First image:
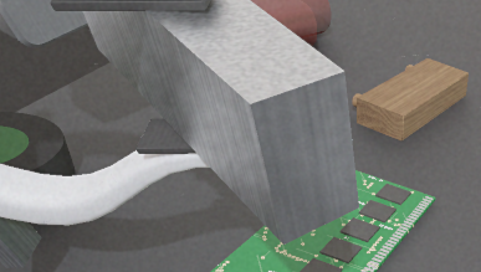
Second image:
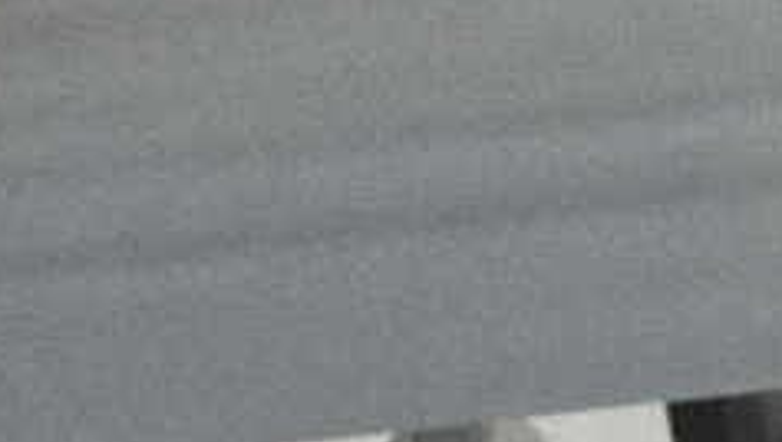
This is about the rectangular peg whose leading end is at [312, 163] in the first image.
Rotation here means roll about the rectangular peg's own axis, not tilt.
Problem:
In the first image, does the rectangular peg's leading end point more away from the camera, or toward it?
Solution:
Toward
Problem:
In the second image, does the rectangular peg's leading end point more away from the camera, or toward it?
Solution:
Away
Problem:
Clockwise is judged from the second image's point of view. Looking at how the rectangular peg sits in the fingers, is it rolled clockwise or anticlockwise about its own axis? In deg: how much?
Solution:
Anticlockwise, 6°
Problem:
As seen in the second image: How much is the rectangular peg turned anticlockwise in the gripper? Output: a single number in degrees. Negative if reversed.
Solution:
6
